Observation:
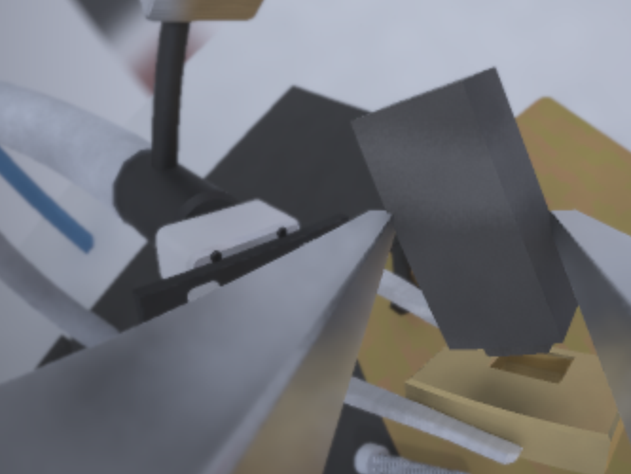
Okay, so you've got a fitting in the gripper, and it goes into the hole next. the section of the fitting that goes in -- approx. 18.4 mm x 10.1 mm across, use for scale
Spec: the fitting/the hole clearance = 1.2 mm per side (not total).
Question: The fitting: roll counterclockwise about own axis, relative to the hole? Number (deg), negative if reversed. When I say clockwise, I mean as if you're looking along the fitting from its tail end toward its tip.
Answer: 4

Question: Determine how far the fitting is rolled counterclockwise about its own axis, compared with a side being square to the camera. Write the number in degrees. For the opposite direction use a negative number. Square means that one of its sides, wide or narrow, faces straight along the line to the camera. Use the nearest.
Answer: -32

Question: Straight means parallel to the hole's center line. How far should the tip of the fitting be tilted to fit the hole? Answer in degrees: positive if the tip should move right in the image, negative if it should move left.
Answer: -20°

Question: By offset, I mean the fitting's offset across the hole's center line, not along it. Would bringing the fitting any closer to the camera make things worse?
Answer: Yes

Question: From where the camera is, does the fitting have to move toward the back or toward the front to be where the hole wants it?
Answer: back

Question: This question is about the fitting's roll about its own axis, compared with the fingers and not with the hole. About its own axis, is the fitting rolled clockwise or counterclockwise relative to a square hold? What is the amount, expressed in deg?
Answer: Clockwise, 26°
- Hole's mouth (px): (531, 362)
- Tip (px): (524, 344)
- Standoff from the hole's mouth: 11.1 mm
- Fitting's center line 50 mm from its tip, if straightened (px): (527, 171)
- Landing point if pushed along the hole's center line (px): (523, 374)
